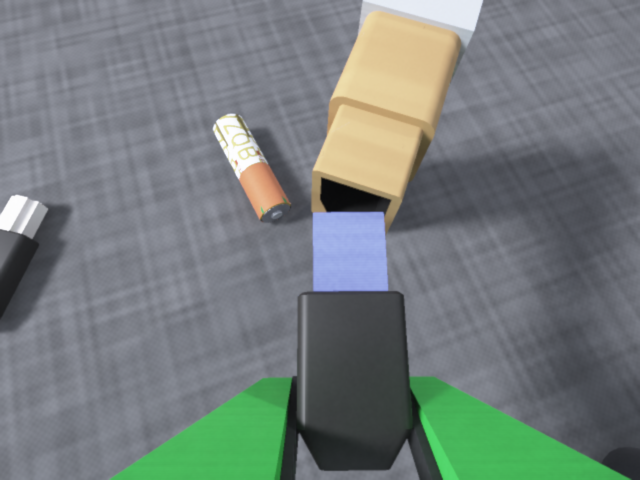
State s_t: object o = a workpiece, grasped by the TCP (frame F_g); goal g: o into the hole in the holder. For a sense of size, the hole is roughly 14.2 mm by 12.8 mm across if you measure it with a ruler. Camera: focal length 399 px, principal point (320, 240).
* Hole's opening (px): (351, 206)
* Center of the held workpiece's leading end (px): (346, 224)
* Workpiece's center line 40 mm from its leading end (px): (352, 461)
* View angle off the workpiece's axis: 71°
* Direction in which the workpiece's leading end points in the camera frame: [-0.01, -0.96, 0.29]
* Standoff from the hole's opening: 3.6 mm
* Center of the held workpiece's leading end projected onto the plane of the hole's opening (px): (351, 208)
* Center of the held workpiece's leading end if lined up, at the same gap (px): (346, 222)
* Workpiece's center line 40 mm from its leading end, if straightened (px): (264, 449)
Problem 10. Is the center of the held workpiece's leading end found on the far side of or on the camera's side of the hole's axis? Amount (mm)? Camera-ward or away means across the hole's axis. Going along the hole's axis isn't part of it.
Far side, 0.7 mm
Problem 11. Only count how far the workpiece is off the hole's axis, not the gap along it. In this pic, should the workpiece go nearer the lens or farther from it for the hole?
Nearer
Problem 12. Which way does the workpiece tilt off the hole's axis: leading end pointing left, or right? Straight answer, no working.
Left
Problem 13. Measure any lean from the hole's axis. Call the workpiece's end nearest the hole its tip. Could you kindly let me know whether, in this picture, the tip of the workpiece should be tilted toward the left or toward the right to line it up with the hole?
The tip should be tilted toward the right.
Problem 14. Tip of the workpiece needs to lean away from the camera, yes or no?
Yes
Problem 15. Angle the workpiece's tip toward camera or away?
away
